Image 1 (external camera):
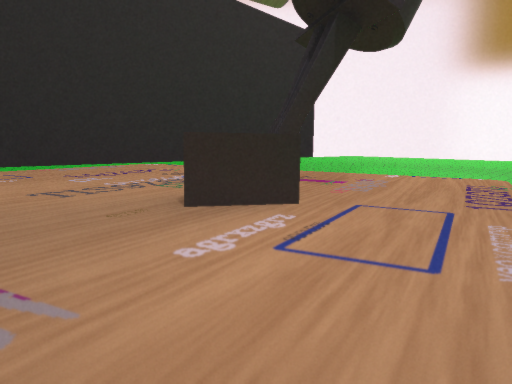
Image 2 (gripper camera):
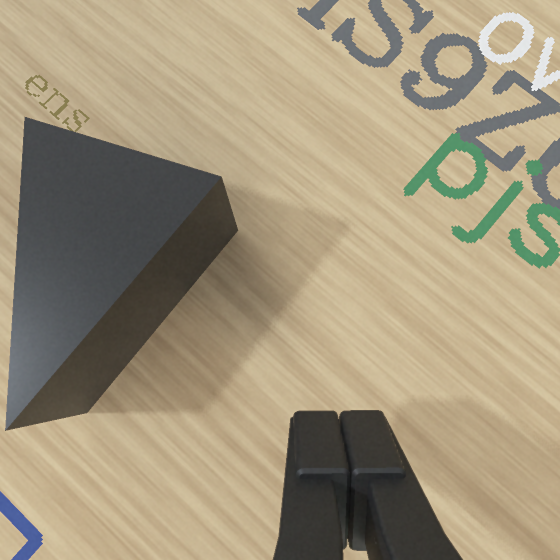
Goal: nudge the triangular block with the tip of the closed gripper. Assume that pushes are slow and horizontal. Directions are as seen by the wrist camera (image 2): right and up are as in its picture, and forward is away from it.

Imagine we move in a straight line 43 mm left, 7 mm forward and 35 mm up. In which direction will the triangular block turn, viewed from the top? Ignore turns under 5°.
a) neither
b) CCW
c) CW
a

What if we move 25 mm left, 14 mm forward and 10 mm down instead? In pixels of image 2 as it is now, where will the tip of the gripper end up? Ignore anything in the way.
(209, 468)

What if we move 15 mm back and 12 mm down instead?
(349, 555)

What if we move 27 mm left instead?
(189, 445)

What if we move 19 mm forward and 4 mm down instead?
(326, 433)

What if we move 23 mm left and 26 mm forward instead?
(225, 407)

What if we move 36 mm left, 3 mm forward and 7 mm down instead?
(143, 476)
